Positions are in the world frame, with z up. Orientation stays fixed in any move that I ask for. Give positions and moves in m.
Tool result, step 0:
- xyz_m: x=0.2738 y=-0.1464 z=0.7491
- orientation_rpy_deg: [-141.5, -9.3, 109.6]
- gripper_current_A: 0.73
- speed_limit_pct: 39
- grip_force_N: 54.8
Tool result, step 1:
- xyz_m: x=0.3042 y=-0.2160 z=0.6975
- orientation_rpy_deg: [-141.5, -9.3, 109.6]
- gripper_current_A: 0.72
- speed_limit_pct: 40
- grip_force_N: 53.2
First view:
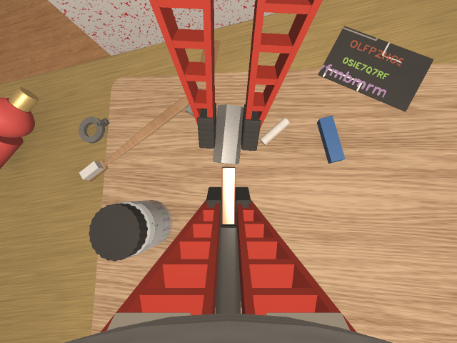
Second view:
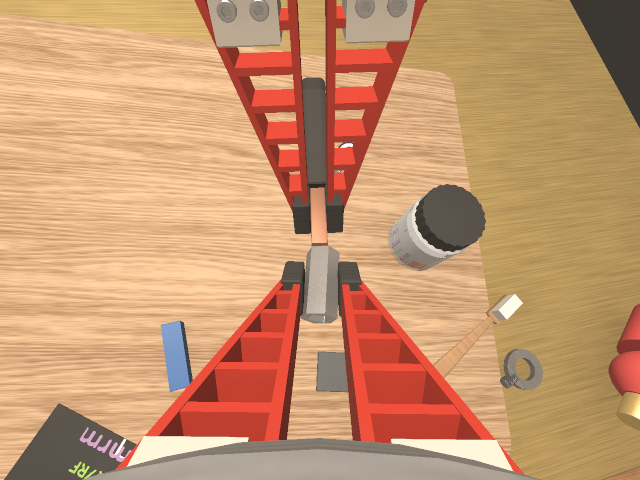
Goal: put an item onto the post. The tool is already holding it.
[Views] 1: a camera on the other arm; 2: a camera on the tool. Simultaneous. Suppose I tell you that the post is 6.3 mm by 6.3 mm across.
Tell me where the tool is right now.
x=0.3042 y=-0.2160 z=0.6975
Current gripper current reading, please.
0.72 A
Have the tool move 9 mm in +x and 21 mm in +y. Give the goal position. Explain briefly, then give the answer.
Now at x=0.3042 y=-0.2160 z=0.6975
Move by x=0.0090 y=0.0210 z=0.0000
x: 0.3042 + 0.0090 = 0.3132
y: -0.2160 + 0.0210 = -0.1950
z: 0.6975 + 0.0000 = 0.6975
=> x=0.3132 y=-0.1950 z=0.6975
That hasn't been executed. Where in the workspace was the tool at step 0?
x=0.2738 y=-0.1464 z=0.7491
